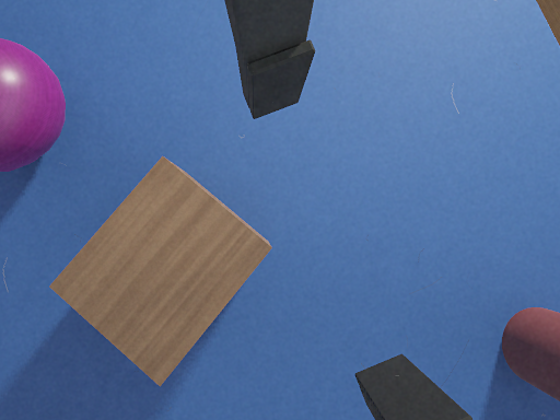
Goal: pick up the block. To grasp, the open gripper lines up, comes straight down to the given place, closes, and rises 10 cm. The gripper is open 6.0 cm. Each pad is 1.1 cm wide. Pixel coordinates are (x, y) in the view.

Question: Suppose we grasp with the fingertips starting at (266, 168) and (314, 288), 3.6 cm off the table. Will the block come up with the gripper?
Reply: No.
